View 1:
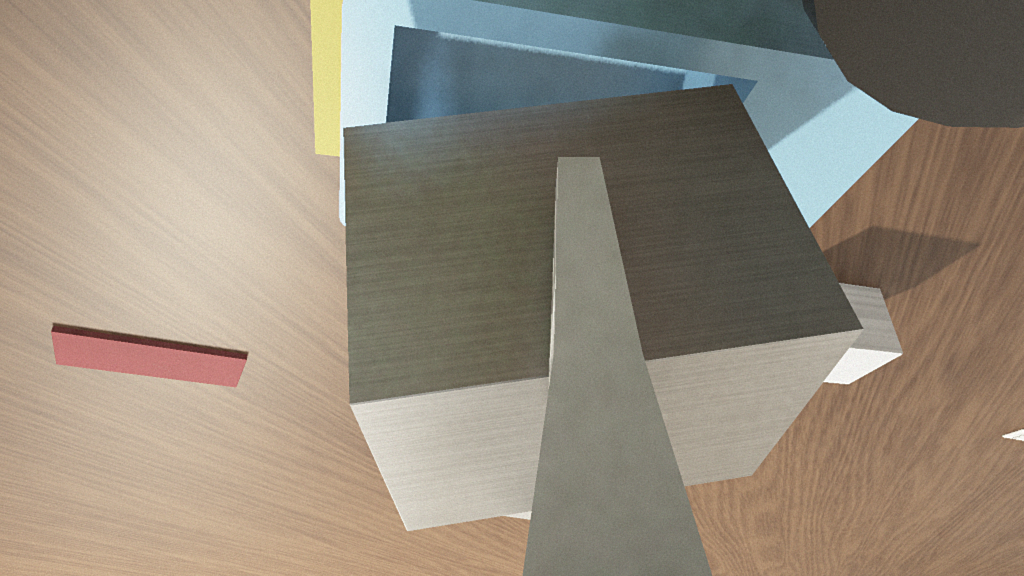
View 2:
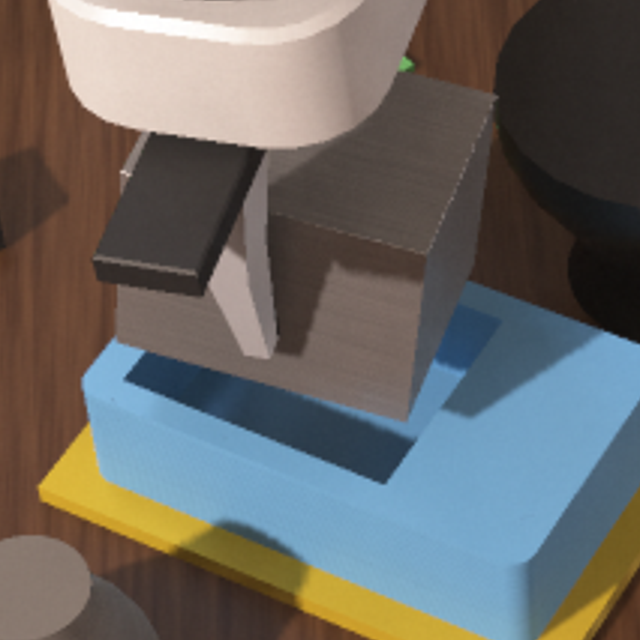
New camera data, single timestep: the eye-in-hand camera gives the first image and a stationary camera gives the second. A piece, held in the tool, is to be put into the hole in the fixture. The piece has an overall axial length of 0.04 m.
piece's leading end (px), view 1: (538, 210)
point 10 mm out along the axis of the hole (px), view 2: (309, 312)
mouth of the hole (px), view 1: (547, 155)
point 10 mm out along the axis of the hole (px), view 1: (551, 203)
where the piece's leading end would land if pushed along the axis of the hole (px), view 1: (534, 154)
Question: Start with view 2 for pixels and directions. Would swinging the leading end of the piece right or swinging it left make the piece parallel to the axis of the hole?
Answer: right
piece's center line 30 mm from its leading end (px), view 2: (308, 177)
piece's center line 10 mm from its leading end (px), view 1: (550, 259)
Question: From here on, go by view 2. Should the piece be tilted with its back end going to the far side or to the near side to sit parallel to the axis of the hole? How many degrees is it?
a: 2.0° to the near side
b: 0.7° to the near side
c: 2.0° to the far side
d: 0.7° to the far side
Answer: a
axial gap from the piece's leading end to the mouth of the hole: 11.5 mm
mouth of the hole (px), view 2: (313, 350)
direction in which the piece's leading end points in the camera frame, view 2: [-0.08, 0.65, 0.76]
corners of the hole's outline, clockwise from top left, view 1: (394, 25), (758, 80), (648, 241), (377, 215)
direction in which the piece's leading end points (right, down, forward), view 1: [-0.16, -0.80, 0.57]
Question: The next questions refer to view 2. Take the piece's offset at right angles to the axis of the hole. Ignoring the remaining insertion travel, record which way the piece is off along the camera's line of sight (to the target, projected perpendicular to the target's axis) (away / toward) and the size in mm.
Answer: Away, 1.2 mm
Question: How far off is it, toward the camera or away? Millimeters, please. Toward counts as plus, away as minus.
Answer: -1.2 mm
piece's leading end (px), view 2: (297, 303)
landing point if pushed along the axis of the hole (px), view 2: (302, 346)
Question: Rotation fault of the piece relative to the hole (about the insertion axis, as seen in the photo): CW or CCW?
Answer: CCW
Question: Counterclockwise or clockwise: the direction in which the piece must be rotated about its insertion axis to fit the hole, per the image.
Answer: clockwise
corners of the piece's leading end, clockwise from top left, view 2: (194, 189), (474, 264), (406, 423), (115, 343)
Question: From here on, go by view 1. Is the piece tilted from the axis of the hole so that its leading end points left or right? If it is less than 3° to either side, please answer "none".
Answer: left
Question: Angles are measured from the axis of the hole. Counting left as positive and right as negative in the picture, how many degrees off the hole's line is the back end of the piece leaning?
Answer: -7.1°
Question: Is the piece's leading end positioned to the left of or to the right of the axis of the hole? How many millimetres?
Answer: left, 2.1 mm
